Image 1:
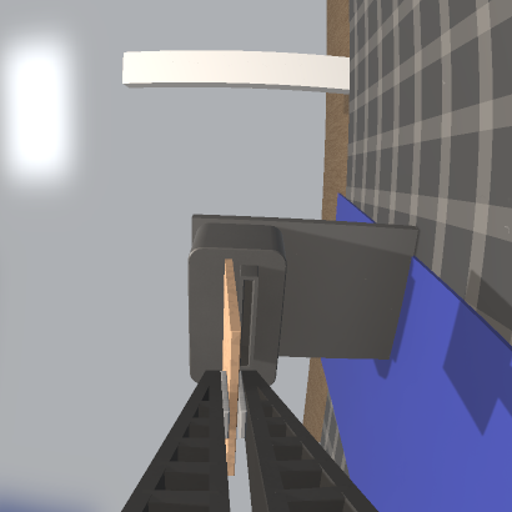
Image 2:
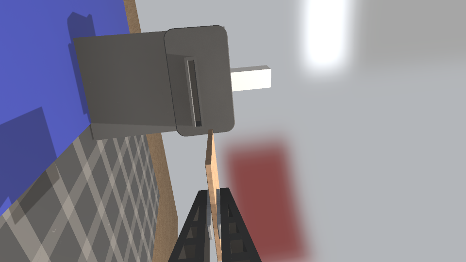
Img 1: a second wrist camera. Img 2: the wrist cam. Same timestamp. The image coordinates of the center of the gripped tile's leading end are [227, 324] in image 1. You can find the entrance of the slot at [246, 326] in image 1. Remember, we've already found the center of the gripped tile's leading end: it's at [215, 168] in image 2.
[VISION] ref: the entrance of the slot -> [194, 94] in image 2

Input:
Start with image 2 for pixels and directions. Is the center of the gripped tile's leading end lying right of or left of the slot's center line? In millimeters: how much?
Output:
Right, 10.4 mm

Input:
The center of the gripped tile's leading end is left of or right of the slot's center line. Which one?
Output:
Right

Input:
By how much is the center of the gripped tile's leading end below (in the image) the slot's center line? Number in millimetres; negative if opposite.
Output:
+36.8

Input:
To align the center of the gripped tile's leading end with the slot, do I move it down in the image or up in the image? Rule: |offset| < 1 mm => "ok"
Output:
Up

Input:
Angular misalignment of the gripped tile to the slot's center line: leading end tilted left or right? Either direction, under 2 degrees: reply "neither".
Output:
Right

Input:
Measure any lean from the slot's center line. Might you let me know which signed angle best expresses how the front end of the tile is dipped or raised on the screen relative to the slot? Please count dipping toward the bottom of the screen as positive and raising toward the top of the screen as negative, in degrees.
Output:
-3.8°

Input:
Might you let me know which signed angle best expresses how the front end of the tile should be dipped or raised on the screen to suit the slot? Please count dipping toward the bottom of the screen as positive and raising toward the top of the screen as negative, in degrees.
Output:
+3.8°
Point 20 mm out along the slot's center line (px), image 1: [245, 349]
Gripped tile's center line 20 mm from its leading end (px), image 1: [229, 356]
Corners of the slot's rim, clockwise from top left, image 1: [244, 281], [253, 281], [248, 366], [240, 366]
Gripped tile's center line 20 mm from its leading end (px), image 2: [214, 184]
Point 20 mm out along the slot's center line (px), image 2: [194, 97]
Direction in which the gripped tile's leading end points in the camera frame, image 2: [-0.06, -0.30, 0.95]
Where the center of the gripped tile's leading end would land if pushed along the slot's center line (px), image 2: [209, 140]
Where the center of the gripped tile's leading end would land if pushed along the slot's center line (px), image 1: [234, 255]

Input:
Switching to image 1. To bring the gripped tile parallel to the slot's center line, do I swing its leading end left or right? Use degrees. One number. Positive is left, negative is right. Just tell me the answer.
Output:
-5.0

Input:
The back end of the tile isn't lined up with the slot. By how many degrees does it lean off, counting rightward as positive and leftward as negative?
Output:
+5.0°

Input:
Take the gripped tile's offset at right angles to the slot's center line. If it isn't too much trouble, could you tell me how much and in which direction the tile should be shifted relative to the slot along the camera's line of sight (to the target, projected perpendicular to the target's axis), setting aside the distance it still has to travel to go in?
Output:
37.4 mm away from the camera

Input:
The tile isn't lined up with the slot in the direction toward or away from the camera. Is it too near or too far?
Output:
Too near
